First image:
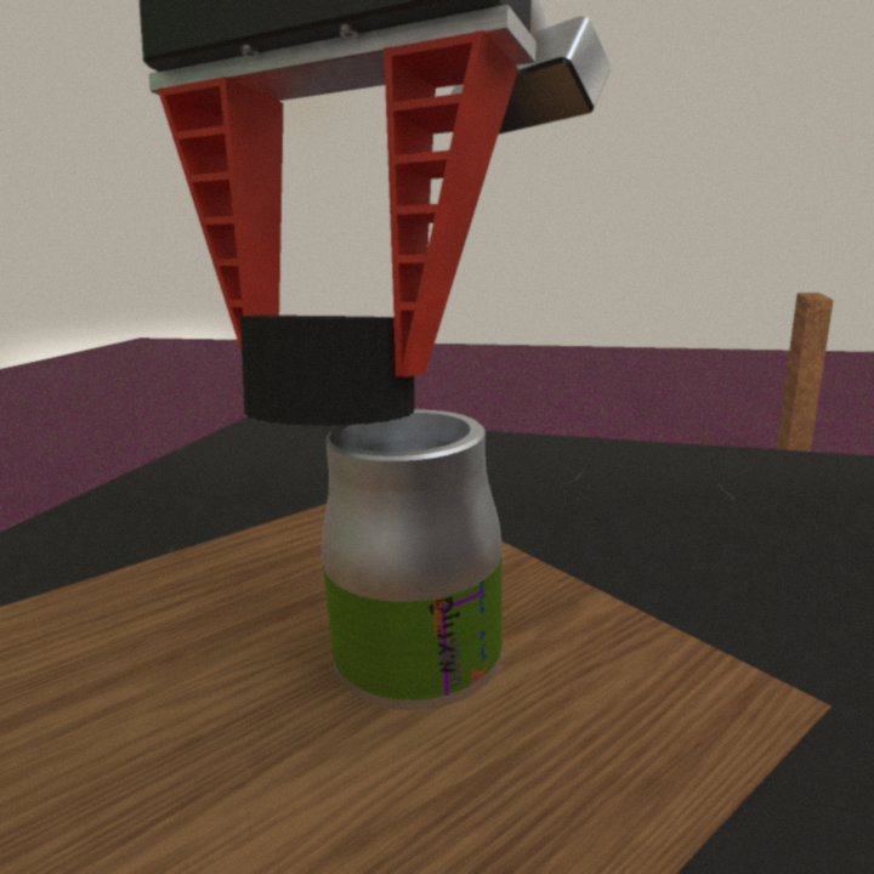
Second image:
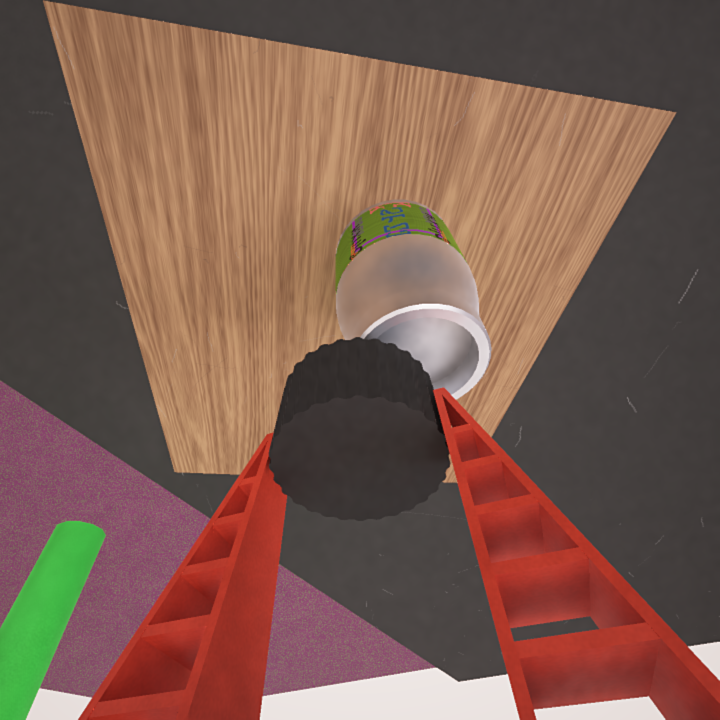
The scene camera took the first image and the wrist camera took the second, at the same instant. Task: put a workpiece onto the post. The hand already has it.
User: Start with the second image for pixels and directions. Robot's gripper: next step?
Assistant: Tilt the workpiece's back end 7° away from the camera, pivoting on its leading end. Shift the workpiece 24.6 mm right and 8.3 mm toward the camera. Then push it straight on.
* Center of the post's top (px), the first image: (405, 430)
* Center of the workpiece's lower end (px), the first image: (331, 410)
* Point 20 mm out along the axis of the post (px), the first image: (402, 370)
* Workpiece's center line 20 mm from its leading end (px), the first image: (330, 350)
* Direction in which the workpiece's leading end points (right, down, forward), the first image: [-0.02, 0.98, 0.20]
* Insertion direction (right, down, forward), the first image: [0.04, 0.95, 0.31]
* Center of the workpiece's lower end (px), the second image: (358, 401)
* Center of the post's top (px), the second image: (420, 365)
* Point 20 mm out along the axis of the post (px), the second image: (431, 406)
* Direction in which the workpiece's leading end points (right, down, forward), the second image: [-0.01, -0.56, 0.83]
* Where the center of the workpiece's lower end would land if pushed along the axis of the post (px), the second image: (358, 390)
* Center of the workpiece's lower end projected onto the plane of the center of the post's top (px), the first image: (332, 426)
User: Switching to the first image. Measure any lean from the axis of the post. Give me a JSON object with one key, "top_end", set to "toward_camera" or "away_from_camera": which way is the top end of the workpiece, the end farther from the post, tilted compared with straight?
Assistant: {"top_end": "away_from_camera"}
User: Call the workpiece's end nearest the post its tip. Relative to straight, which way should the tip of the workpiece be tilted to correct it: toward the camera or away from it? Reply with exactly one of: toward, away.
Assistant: away
